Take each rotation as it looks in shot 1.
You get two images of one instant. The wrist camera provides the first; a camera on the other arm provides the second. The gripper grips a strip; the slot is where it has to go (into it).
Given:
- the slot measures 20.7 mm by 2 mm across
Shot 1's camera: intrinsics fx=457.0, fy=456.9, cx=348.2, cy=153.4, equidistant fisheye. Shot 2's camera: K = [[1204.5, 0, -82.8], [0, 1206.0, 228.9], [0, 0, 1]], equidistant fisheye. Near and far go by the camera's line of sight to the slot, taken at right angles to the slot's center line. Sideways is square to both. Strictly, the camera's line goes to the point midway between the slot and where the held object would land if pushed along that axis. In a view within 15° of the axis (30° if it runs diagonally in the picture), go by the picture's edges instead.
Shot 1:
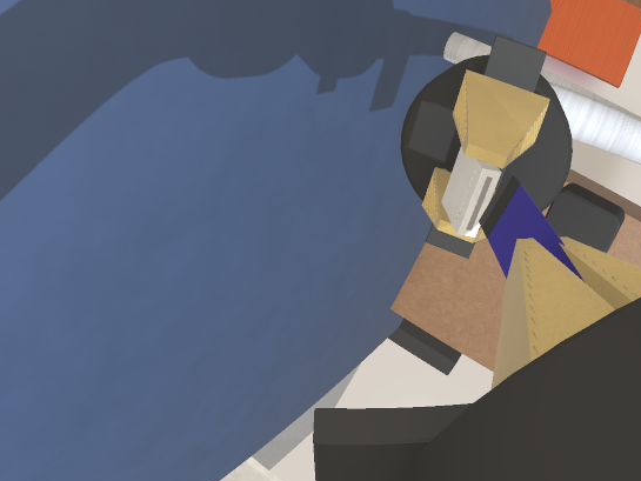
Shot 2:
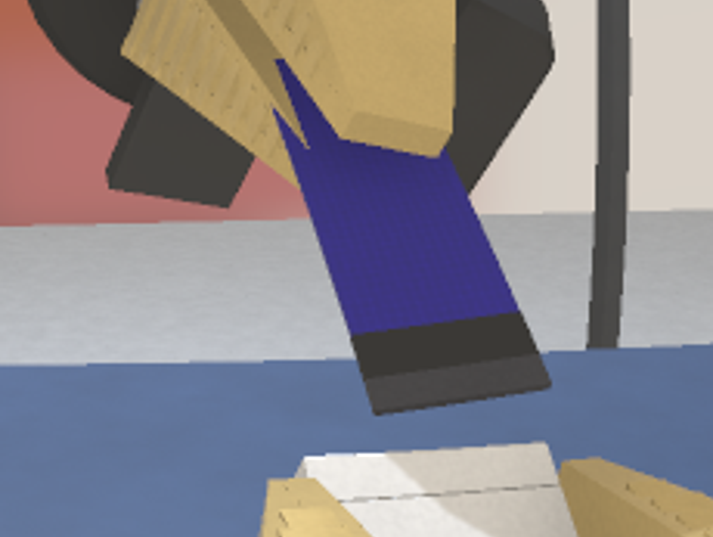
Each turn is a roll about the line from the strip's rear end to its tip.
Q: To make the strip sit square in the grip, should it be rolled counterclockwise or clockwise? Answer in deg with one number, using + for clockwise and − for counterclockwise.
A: -21
